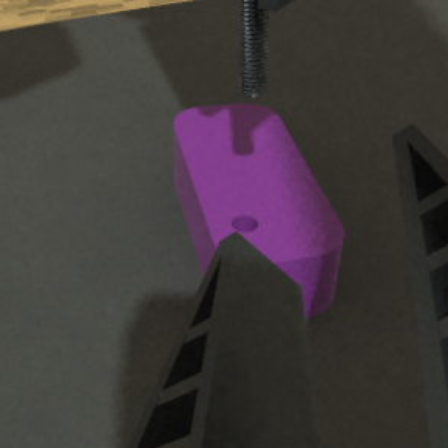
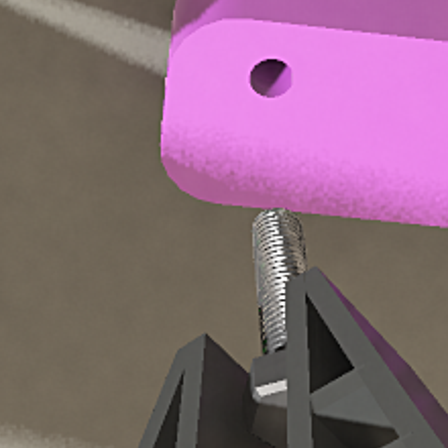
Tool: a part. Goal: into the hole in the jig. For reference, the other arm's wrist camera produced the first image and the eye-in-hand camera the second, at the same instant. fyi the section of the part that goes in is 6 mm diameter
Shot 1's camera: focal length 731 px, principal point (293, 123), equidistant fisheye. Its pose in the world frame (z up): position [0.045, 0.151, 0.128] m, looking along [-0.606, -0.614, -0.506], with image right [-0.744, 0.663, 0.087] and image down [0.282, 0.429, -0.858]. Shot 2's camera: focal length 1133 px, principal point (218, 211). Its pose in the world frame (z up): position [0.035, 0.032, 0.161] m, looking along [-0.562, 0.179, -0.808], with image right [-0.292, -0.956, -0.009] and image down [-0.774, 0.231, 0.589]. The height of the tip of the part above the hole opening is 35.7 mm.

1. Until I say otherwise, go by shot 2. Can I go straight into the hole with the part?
Yes. It's lined up and straight, so slide it straight in.
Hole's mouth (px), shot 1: (244, 223)
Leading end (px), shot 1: (252, 91)
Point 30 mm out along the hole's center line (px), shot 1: (252, 113)
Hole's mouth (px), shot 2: (271, 78)
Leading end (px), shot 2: (277, 227)
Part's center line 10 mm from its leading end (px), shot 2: (282, 280)
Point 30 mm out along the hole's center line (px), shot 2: (278, 201)
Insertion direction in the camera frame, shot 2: [0.01, -0.59, 0.81]
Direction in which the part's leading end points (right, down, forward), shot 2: [-0.02, -0.57, 0.82]
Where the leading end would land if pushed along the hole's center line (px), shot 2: (268, 76)
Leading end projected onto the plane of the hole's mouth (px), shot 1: (244, 225)
